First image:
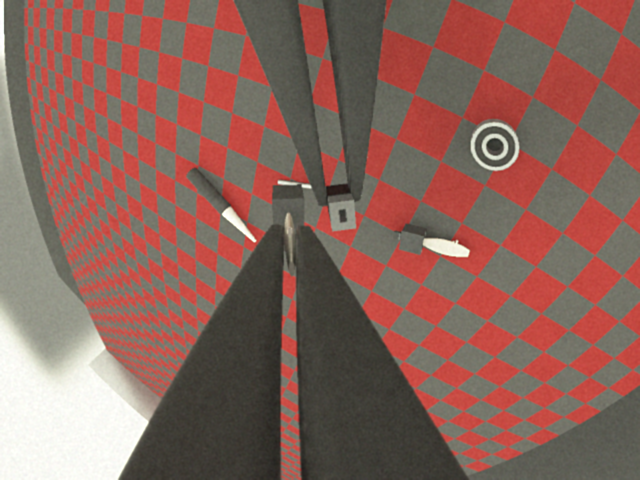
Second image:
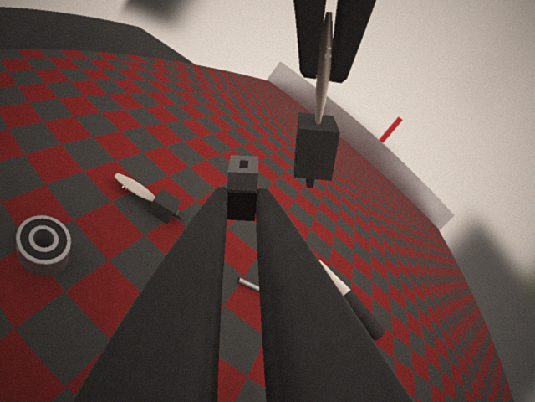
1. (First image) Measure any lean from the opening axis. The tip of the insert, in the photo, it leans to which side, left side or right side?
left
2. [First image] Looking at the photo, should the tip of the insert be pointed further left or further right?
It should be pointed further right.
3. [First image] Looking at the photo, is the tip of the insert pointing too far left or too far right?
It's pointing too far left.
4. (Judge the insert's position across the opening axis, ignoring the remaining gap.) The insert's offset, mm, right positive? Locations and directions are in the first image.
-24.5 mm
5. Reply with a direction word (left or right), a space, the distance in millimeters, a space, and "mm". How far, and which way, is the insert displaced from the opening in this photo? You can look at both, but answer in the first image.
left 24.5 mm
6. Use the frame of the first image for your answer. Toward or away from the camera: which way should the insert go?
Away from the camera
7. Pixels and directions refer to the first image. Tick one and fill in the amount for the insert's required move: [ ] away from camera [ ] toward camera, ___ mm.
Away from camera, 13.8 mm
